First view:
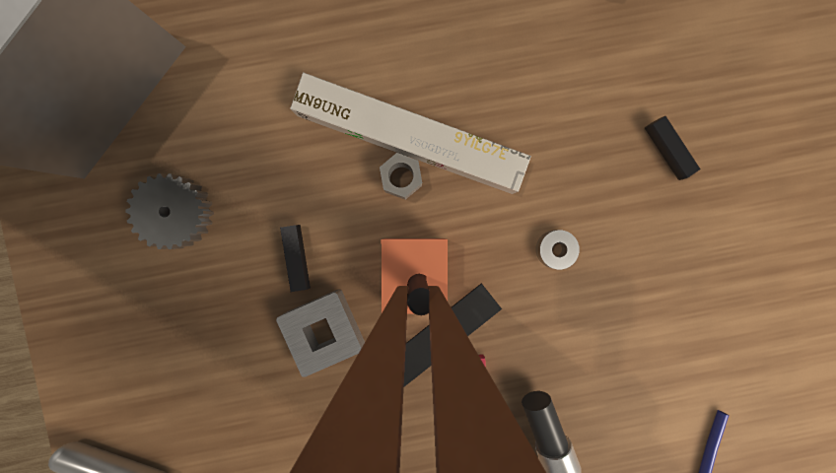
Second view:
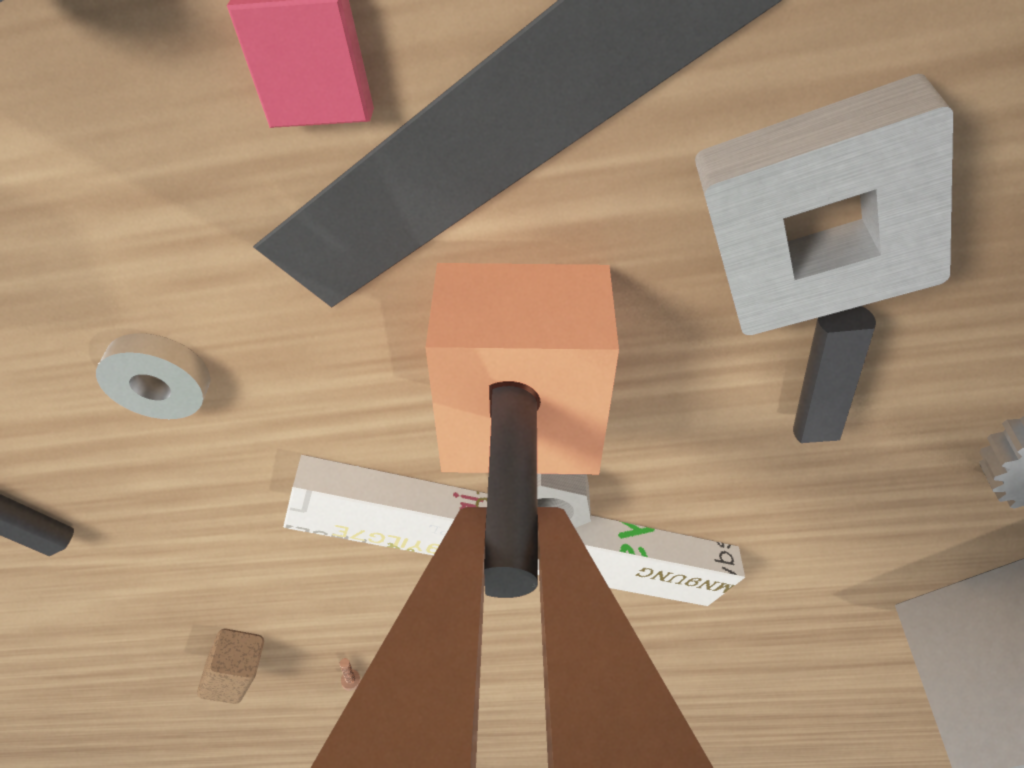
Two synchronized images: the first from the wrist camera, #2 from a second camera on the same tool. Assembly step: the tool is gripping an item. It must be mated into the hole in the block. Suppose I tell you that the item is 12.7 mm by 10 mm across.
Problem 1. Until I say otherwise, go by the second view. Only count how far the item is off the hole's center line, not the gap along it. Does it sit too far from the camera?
Yes.

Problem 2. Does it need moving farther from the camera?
No.
